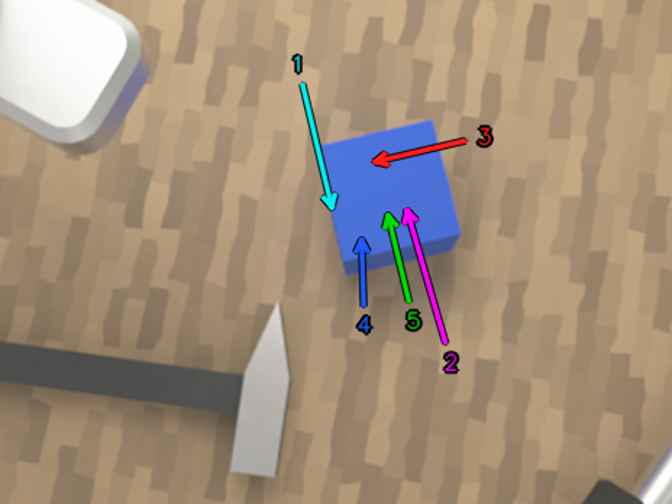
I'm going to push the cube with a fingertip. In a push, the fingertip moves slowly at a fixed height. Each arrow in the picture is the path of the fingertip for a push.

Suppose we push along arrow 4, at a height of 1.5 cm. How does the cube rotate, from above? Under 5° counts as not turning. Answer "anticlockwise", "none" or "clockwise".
clockwise
